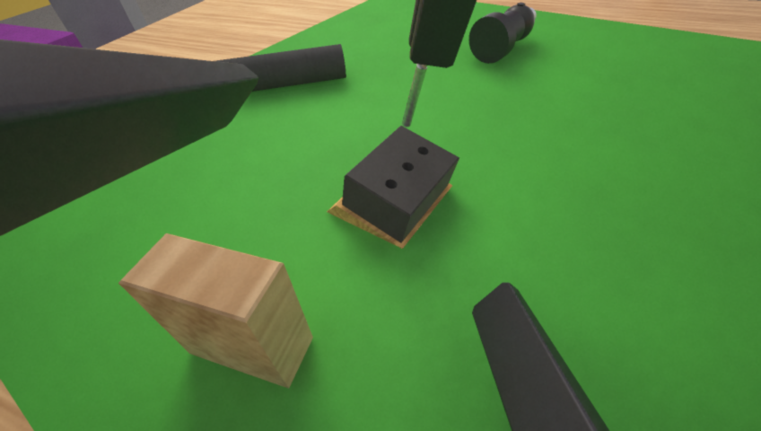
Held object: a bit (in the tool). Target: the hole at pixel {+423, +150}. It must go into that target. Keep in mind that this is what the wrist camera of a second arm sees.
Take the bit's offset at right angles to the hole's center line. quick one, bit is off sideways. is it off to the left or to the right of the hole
to the left

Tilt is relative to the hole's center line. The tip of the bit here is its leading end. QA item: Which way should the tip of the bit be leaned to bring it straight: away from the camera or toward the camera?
The tip should be leaned 5° toward the camera.

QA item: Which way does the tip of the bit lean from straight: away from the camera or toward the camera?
The tip leans 5° away from the camera.

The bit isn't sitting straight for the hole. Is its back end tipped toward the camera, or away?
Toward

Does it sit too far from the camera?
Yes.

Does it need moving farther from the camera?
No.
